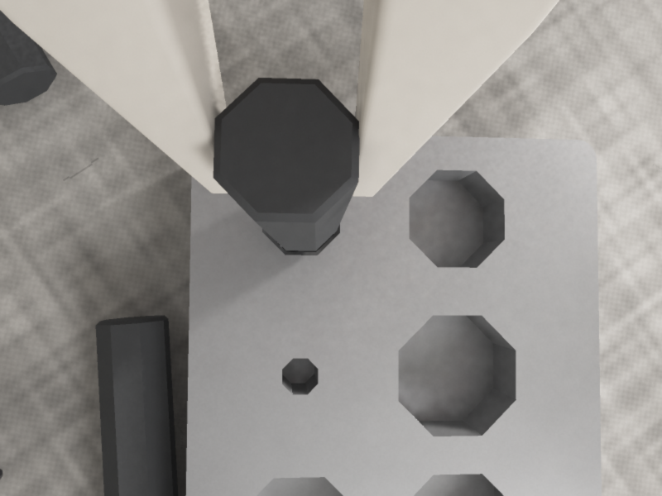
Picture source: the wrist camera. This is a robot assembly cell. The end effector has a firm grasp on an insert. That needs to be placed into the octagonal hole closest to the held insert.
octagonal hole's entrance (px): (301, 216)
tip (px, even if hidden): (301, 215)
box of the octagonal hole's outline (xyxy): [265, 180, 337, 252]
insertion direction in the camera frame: [-0.08, 0.05, 1.00]
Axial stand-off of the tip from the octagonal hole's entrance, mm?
Hard to tell from nearly end-on: roughly 0 to 15 mm. A side view would help.
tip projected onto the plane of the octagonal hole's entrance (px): (301, 216)
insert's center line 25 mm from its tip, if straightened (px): (305, 206)
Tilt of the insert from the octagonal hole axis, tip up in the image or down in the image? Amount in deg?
0°
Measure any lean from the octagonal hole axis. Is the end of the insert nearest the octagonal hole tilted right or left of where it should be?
right
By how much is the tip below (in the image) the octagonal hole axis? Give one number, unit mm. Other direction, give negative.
0.0
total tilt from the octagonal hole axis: 3°
